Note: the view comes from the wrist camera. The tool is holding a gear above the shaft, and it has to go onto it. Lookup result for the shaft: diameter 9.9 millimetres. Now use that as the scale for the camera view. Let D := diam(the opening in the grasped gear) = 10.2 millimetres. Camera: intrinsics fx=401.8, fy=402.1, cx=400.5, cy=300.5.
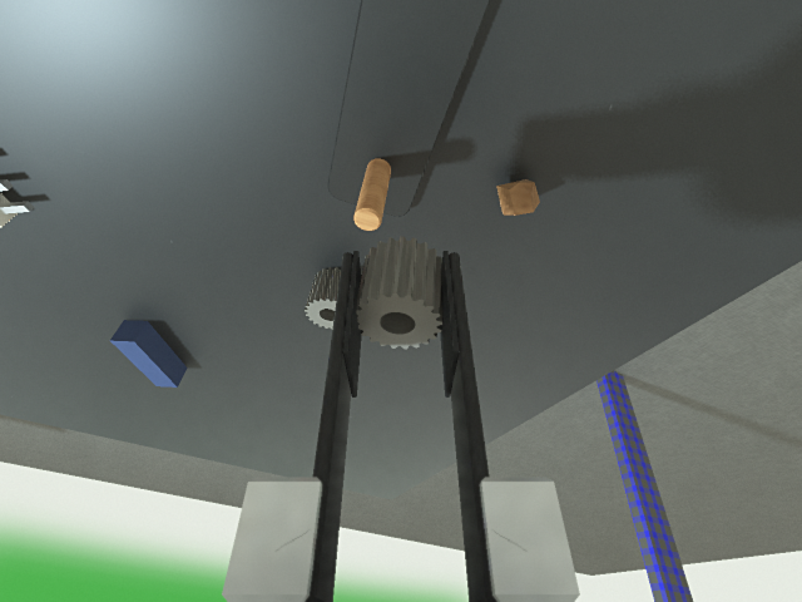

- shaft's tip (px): [367, 221]
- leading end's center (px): [404, 267]
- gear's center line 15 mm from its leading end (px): [399, 302]
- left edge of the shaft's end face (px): [355, 218]
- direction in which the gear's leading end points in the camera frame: [0.09, -0.75, 0.65]
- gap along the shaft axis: 19.5 mm
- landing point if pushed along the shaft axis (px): [408, 228]
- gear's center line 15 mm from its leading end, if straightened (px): [399, 302]
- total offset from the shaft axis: 14.8 mm
